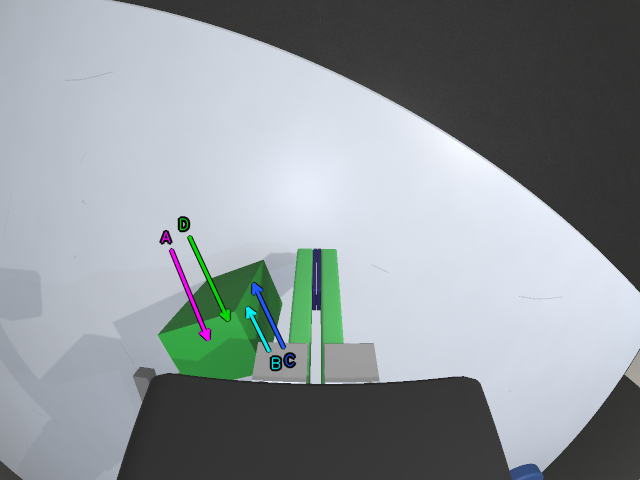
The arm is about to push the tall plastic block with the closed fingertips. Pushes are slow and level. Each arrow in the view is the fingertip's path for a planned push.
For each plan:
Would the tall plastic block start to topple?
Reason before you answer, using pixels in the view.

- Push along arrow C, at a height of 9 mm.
Center of mass: (230, 317)
Path: (283, 347) to (253, 284)
The push is 9 mm up, and the edge of the base is 19 mm past the center of mass.
Tipping takes table friction over about 2.1, and most tables have less.
Answer: No
